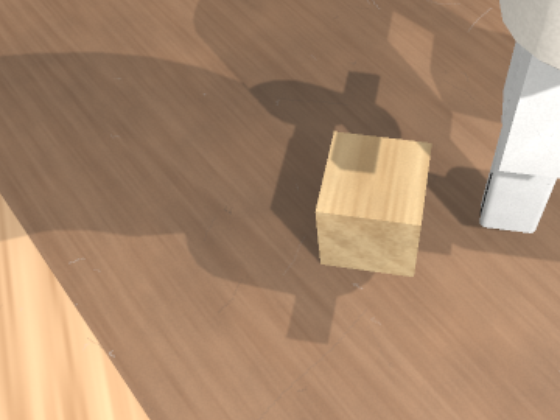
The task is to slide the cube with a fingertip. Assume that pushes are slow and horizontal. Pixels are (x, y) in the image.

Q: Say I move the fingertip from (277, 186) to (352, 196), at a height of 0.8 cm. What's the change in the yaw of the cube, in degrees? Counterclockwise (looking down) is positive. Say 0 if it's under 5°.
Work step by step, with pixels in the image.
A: In the image, it goes mostly right.
The center of mass is at (374, 205). Projected to the push's height, it's at (374, 220).
The push's line passes above the center of mass.
Pushing right, above the center of mass, turns it clockwise.
Answer: -15
